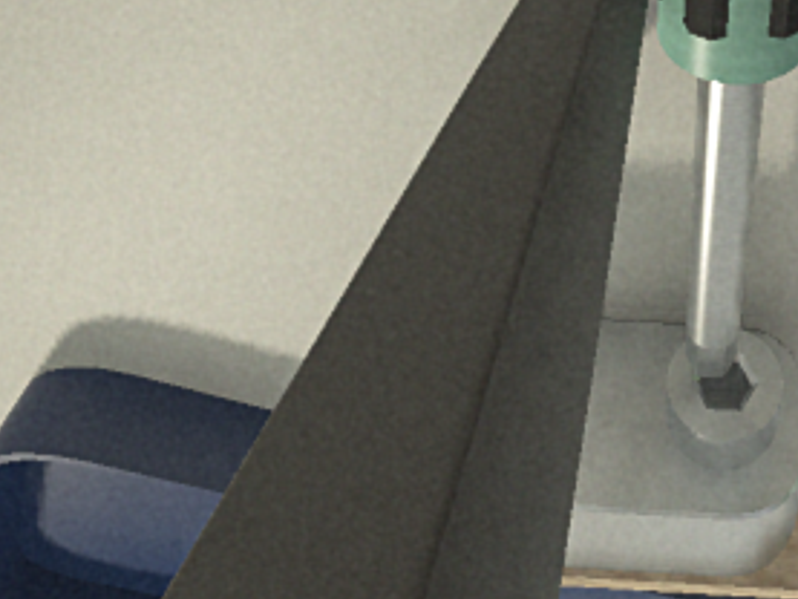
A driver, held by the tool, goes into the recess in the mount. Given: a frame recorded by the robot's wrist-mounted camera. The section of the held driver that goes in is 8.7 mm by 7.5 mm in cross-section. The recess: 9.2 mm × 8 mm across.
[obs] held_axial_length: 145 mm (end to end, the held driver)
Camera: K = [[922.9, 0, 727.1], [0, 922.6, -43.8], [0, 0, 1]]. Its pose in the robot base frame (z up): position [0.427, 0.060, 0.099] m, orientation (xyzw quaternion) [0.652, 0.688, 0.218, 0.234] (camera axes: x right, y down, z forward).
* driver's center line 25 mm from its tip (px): [717, 270]
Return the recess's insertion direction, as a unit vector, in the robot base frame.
[1.00, 0.00, 0.00]
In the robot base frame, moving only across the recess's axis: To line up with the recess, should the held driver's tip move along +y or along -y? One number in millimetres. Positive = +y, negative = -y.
3
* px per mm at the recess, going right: 5.9
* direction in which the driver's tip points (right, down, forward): [-0.05, 0.79, 0.61]
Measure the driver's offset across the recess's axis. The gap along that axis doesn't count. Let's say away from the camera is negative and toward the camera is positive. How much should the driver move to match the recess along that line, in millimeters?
+2 mm
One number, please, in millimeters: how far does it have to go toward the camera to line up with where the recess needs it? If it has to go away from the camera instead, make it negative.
+2 mm
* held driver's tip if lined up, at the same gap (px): [725, 372]
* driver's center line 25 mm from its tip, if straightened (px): [715, 269]
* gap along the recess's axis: 3 mm
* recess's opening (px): [725, 380]
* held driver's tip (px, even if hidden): [710, 357]
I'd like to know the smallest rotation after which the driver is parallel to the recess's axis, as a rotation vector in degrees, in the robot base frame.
[0, 0, 1]
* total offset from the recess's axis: 4 mm
